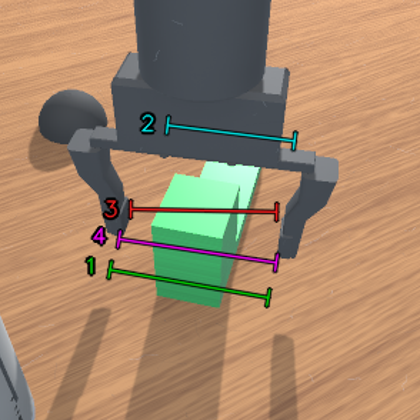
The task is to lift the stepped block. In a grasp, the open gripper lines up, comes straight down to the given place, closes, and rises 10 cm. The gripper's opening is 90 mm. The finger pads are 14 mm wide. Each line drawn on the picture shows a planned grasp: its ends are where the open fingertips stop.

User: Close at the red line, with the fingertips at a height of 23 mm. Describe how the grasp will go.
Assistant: A finger catches its edge, and pushes it aside.
